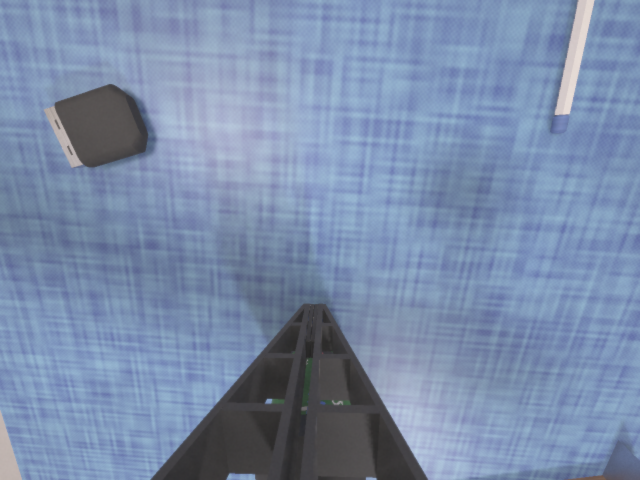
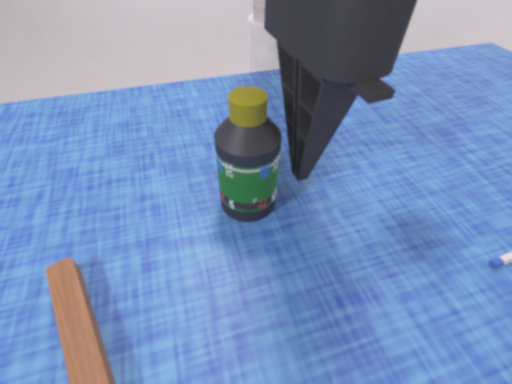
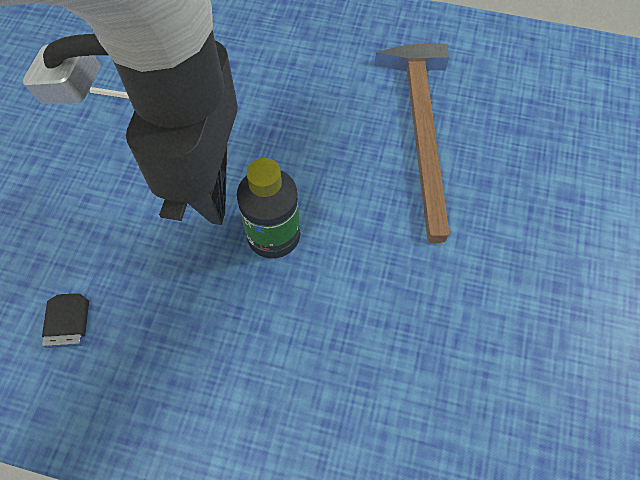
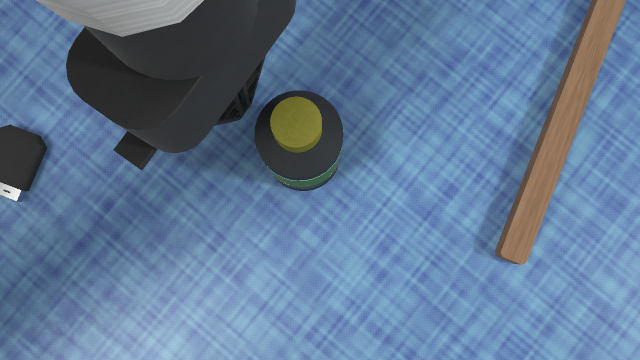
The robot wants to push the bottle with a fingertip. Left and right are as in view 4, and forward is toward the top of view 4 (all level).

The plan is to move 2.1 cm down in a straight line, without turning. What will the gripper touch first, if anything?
The table
